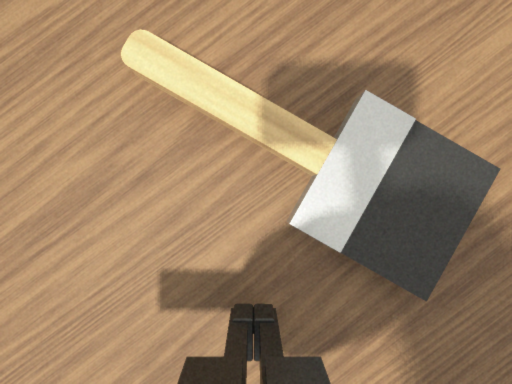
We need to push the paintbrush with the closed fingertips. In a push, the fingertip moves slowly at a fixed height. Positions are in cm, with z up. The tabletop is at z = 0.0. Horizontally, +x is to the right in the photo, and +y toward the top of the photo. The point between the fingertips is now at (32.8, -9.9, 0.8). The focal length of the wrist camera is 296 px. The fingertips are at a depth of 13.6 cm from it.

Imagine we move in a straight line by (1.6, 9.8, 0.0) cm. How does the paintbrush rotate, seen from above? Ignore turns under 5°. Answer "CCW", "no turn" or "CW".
CW

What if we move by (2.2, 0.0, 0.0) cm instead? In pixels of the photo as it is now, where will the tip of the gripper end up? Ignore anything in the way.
(301, 322)
